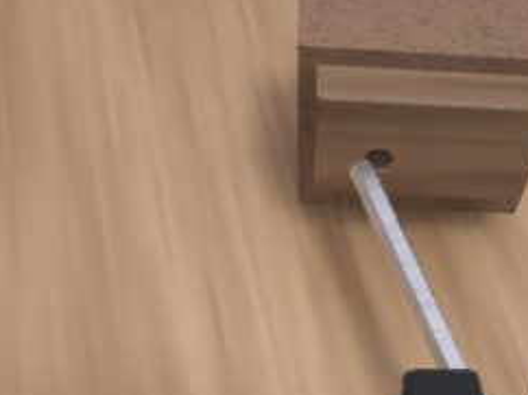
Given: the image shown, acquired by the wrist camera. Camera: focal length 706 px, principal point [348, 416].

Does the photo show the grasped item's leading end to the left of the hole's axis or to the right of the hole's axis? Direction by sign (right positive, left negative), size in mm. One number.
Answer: -2
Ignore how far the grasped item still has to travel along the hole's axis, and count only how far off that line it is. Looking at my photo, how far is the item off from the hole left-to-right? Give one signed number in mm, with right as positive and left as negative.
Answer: -2 mm
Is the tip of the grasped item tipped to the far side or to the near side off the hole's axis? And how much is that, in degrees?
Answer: 3 deg to the near side
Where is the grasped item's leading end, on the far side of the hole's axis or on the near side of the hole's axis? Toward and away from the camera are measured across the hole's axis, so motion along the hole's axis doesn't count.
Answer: Near side
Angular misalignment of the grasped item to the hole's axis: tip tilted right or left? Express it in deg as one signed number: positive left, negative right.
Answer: 20
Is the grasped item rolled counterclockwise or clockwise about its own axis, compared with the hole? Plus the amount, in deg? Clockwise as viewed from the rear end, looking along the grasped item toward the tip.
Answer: 4 deg counterclockwise
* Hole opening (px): [378, 160]
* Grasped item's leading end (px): [360, 167]
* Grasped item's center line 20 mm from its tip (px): [415, 286]
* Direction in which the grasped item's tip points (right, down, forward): [-0.34, -0.88, 0.34]
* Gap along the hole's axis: 3 mm
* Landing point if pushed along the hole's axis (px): [360, 153]
